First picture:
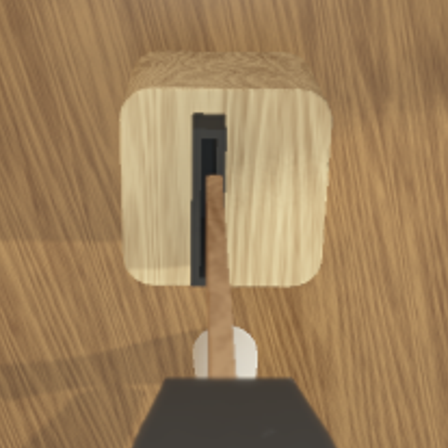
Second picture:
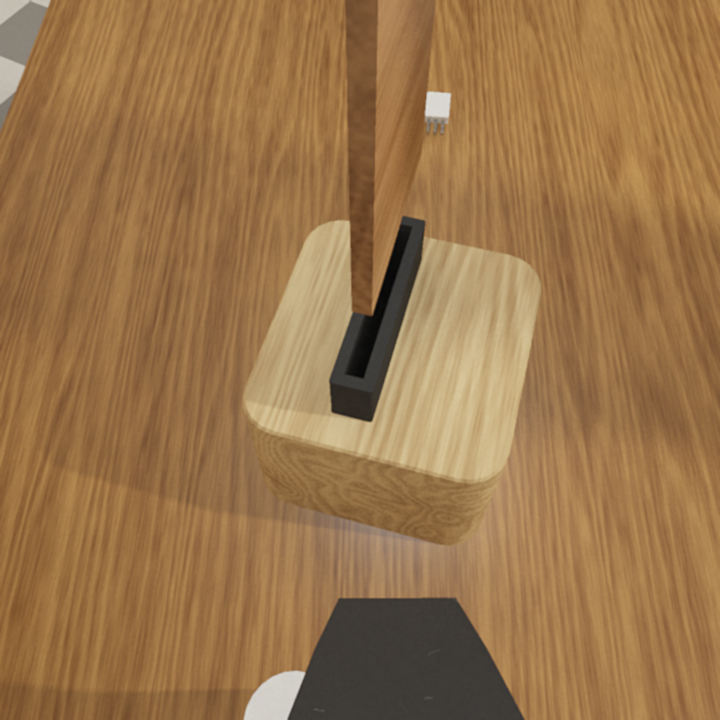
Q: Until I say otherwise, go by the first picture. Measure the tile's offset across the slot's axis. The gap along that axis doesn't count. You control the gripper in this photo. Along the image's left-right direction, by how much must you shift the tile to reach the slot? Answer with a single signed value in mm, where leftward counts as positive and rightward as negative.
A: +1.3 mm
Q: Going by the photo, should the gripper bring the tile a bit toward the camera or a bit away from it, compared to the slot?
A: A bit toward the camera, 0.6 mm.
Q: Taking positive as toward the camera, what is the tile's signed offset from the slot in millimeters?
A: -0.6 mm
